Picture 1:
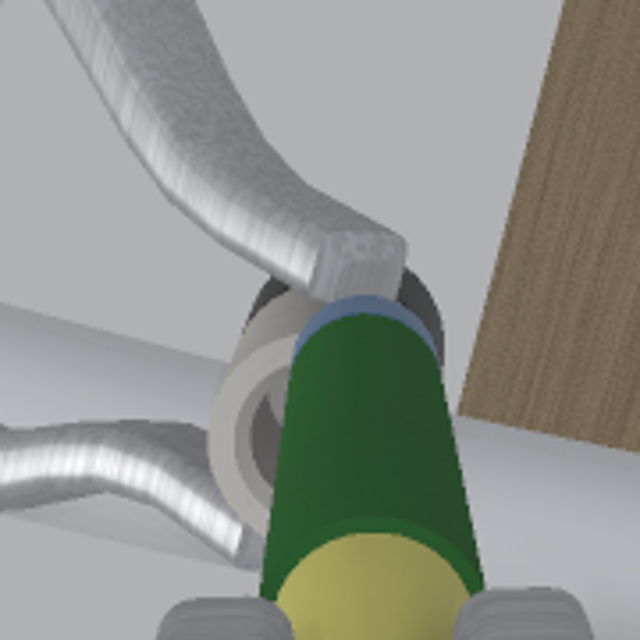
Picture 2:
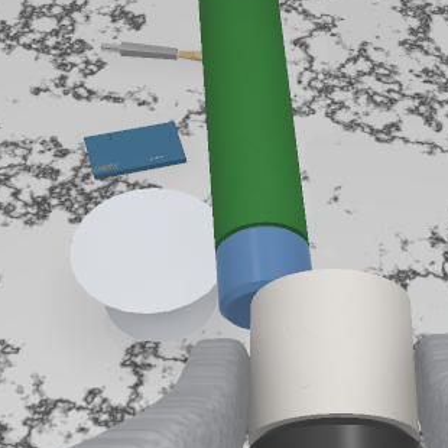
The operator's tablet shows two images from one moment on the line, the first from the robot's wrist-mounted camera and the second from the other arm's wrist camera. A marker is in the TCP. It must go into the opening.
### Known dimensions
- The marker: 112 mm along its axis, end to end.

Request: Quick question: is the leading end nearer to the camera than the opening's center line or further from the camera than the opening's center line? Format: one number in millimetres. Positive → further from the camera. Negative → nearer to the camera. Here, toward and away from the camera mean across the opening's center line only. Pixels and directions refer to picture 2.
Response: 2.3
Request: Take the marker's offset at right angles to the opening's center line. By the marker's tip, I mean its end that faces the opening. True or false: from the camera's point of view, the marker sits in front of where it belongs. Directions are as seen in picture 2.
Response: False
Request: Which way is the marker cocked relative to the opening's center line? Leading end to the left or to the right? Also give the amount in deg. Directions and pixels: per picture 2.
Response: Right, 5°
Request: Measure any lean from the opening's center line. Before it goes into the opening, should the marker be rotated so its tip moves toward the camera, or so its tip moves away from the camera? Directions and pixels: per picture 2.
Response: It should be rotated so its tip moves away from the camera.
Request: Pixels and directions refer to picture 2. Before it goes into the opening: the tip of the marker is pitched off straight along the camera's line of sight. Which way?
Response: Toward the lens
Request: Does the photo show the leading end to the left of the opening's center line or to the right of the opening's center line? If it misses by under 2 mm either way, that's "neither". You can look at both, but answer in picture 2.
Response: Left
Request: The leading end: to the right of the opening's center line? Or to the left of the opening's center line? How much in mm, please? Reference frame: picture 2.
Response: Left, 9.6 mm
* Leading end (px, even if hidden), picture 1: (364, 367)
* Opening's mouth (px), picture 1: (323, 446)
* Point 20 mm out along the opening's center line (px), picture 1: (308, 514)
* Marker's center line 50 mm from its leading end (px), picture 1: (369, 500)
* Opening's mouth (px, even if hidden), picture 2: (331, 308)
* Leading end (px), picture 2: (268, 310)
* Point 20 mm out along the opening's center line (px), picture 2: (328, 198)
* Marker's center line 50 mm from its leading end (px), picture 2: (245, 68)
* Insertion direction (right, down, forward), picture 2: [0.04, 0.92, -0.38]
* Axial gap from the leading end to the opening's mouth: 0.8 mm
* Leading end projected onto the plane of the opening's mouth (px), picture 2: (268, 315)
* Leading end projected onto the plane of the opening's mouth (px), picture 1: (365, 364)
